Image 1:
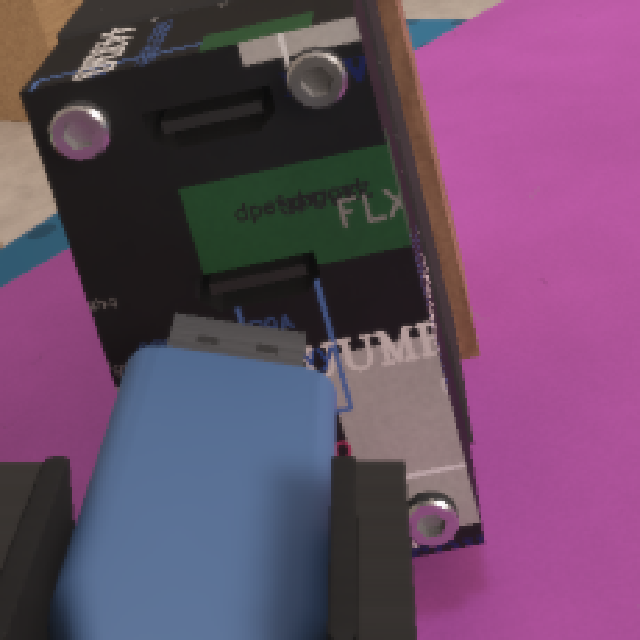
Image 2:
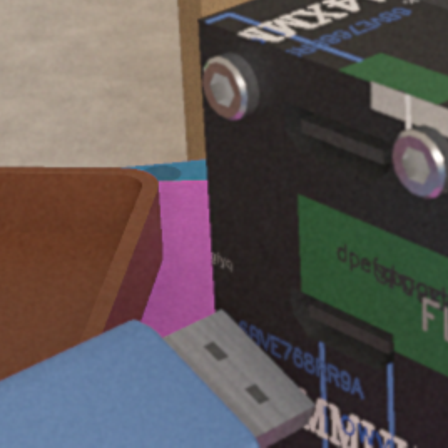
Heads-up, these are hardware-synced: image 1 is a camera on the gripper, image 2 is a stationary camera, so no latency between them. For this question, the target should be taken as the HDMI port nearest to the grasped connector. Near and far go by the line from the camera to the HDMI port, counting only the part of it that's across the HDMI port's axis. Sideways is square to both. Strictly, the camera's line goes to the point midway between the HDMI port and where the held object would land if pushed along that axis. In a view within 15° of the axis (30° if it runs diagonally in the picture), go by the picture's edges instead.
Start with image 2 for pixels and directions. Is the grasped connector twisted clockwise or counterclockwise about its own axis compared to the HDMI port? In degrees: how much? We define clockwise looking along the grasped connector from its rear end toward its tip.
22.8 deg clockwise
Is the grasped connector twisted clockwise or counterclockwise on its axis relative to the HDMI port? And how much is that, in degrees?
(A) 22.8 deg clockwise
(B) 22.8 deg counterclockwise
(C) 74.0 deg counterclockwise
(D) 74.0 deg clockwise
A
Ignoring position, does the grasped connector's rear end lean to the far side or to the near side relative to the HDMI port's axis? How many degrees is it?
0.0 deg
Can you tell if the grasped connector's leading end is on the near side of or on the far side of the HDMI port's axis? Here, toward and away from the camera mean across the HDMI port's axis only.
far side
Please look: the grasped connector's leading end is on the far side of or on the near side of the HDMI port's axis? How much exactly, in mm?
2.3 mm to the far side
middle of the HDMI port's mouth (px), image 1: (257, 283)
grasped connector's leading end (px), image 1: (238, 340)
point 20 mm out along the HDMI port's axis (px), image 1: (242, 388)
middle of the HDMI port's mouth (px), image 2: (342, 331)
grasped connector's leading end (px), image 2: (264, 371)
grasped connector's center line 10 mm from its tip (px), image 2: (185, 411)
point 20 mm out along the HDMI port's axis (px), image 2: (187, 410)
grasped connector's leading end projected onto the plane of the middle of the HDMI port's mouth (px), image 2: (329, 338)
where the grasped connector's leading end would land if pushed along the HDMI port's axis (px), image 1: (245, 297)
